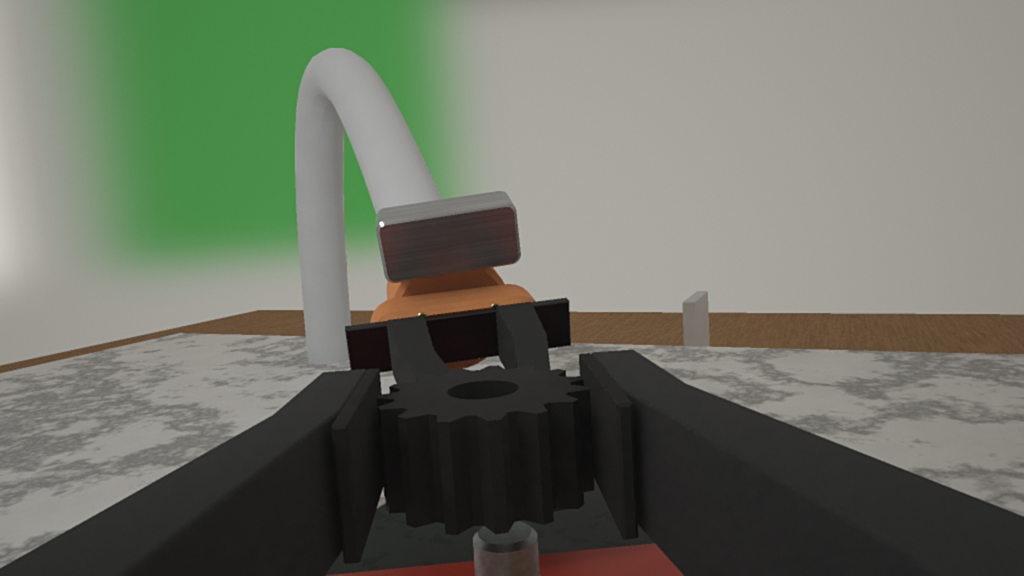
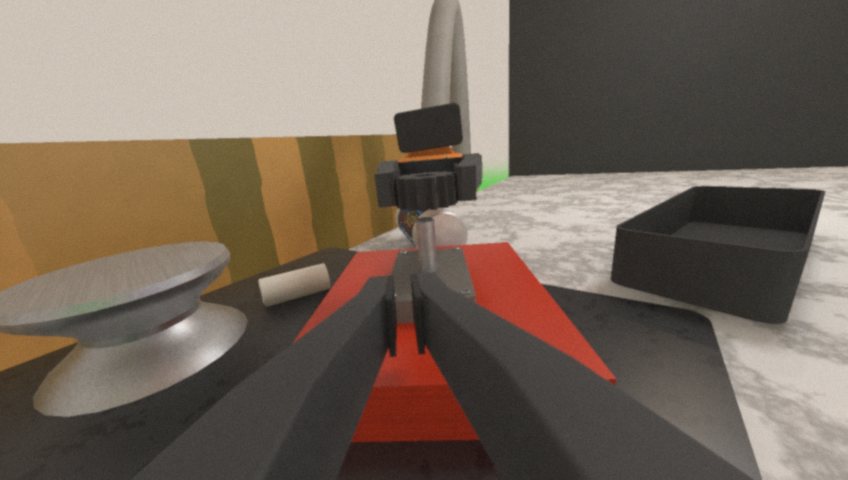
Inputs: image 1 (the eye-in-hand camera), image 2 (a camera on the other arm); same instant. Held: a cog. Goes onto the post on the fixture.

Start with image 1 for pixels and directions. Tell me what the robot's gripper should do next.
Shift the cog 2.3 mm right. Then slide it straight on.
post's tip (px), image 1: [504, 531]
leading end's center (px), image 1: [489, 486]
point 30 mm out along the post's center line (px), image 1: [494, 378]
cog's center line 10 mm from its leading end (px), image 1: [486, 436]
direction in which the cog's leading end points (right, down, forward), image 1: [0.06, 0.99, 0.11]
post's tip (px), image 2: [424, 218]
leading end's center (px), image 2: [427, 204]
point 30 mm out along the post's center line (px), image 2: [421, 172]
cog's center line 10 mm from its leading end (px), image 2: [425, 189]
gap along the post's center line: 9.1 mm
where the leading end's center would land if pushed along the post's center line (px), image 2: [428, 218]
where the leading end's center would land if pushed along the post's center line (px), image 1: [492, 532]
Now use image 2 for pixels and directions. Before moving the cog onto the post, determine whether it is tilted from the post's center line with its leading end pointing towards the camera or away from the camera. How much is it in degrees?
0°
